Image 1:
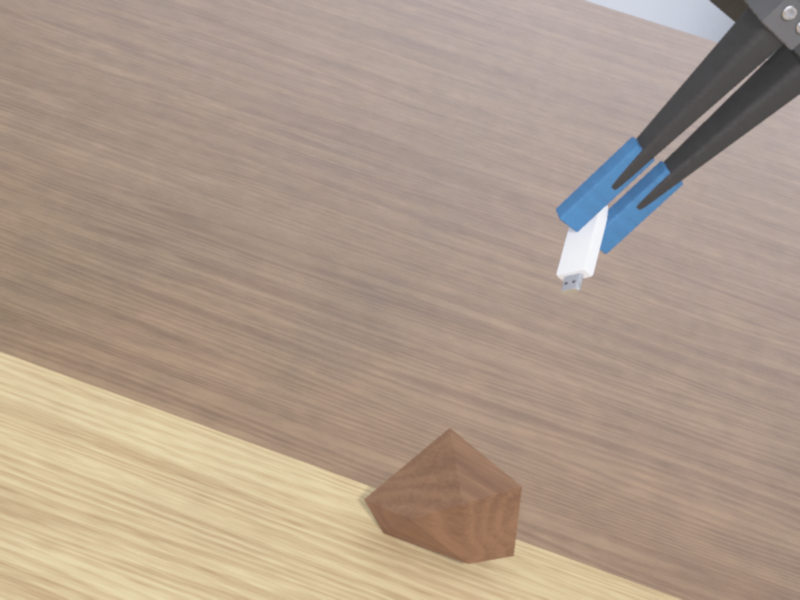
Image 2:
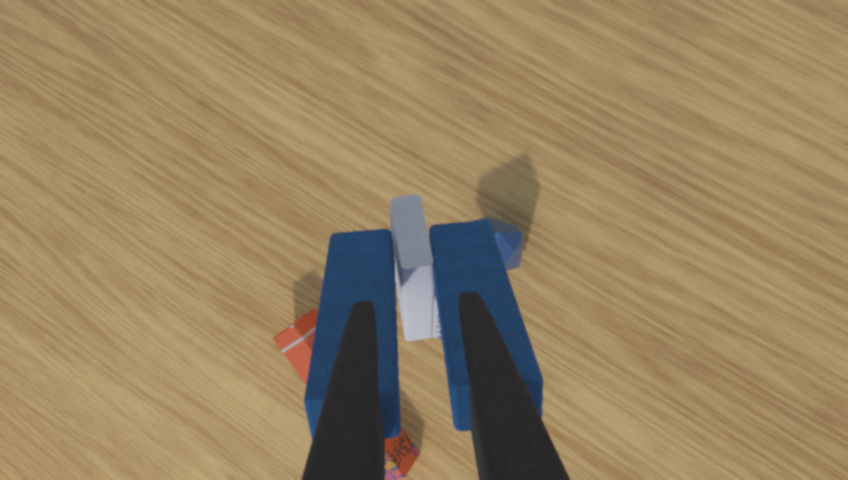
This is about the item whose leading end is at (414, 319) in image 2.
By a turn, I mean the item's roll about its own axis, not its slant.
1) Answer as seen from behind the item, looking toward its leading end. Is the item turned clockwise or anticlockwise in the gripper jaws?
Anticlockwise
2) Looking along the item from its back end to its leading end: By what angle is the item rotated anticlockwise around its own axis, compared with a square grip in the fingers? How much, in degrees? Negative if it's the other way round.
4
